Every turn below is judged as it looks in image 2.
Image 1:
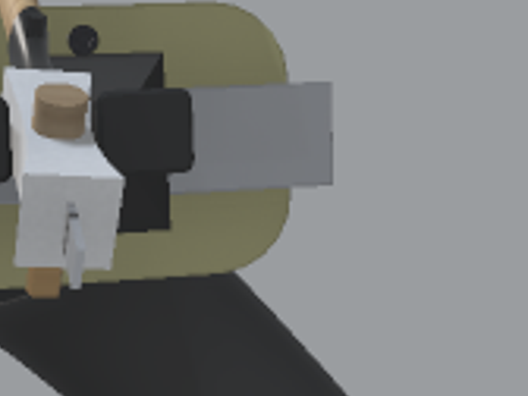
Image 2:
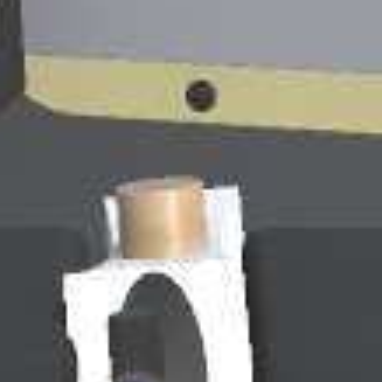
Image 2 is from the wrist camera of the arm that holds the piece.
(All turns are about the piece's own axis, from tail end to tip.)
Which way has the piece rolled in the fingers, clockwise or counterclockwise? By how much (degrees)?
counterclockwise, 5°
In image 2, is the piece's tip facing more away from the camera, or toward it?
away
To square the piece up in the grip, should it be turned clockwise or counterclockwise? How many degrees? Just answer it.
clockwise, 5°
